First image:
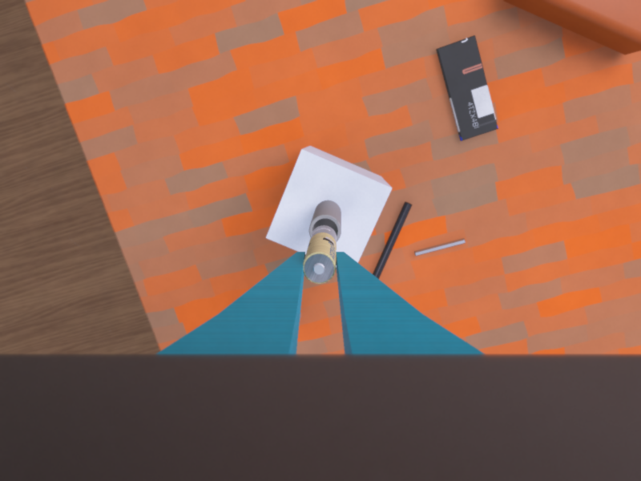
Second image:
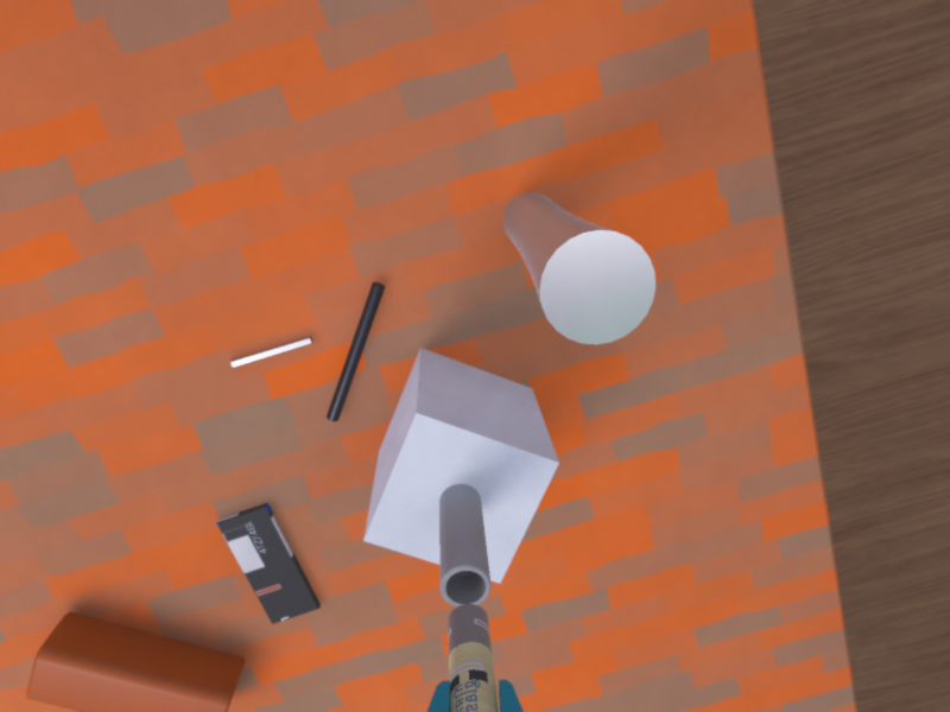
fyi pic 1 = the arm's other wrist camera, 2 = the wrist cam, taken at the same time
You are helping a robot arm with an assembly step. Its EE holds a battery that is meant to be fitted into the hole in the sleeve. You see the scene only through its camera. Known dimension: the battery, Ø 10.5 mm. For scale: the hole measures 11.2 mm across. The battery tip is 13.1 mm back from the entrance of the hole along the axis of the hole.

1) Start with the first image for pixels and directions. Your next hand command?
It's lined up and straight, so guide it straight in.
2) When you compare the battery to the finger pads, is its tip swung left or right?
Right
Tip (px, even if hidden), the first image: (323, 237)
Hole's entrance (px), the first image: (325, 231)
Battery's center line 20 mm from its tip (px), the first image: (322, 249)
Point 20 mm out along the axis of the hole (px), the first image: (323, 241)
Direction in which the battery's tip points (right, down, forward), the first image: [0.04, -0.22, 0.97]
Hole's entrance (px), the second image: (465, 587)
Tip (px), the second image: (468, 619)
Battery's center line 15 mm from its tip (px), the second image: (470, 662)
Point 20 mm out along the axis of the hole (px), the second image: (468, 638)
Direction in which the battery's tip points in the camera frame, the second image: [-0.05, -0.32, 0.95]
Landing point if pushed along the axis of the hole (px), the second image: (466, 587)
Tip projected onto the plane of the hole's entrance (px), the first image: (324, 231)
